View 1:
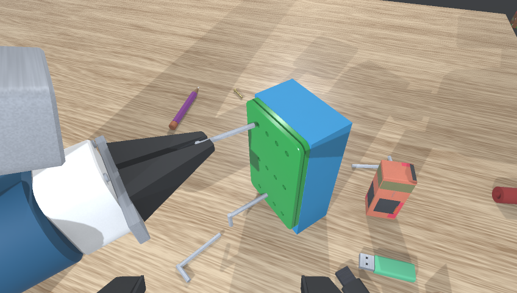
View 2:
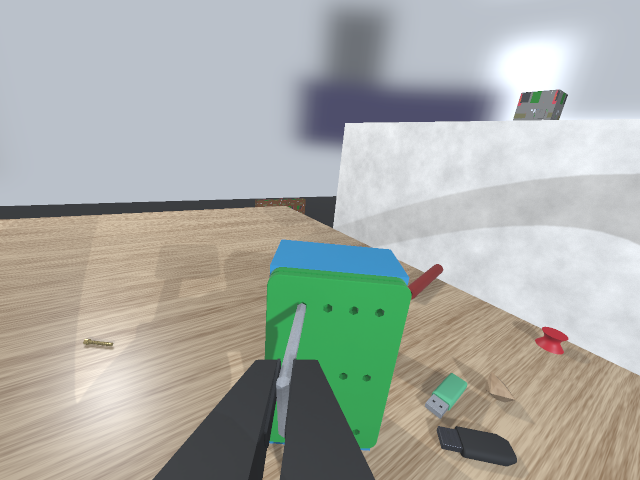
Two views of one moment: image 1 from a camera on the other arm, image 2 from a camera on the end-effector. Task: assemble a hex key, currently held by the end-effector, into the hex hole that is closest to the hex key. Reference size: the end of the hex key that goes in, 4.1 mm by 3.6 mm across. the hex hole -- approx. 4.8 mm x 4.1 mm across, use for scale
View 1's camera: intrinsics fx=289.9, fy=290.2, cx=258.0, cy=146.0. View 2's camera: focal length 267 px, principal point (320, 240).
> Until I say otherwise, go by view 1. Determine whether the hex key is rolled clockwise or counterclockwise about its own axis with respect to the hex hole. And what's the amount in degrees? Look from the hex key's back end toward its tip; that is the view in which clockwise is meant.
Can't tell exactly from this view: probably between 12 degrees clockwise and 16 degrees counterclockwise. A closer look or another angle would help.
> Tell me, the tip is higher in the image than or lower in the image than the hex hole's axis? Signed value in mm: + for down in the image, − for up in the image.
-1.2
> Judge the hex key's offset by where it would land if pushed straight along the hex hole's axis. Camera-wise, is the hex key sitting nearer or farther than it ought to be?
nearer
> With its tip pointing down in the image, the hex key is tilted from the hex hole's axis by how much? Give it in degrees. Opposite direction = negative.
+5
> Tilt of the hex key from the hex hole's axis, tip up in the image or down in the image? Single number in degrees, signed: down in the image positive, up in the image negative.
+5
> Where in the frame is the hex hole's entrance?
(257, 124)
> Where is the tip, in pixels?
(254, 124)
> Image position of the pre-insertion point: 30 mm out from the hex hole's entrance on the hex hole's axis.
(223, 141)
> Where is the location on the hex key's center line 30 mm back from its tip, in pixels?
(217, 138)
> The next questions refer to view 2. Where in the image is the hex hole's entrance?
(301, 306)
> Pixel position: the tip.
(301, 307)
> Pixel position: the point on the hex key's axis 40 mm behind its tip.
(286, 375)
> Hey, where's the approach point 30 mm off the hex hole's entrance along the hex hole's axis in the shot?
(295, 354)
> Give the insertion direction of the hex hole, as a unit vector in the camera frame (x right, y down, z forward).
[0.01, -0.33, 0.94]
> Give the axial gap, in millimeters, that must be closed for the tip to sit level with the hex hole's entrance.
3.5 mm
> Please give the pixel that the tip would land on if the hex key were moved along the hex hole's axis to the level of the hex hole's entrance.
(302, 302)
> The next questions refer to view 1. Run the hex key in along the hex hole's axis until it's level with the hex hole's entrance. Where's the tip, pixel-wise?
(258, 123)
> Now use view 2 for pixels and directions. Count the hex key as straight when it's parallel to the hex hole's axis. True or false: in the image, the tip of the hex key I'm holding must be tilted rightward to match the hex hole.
False
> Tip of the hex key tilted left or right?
Right
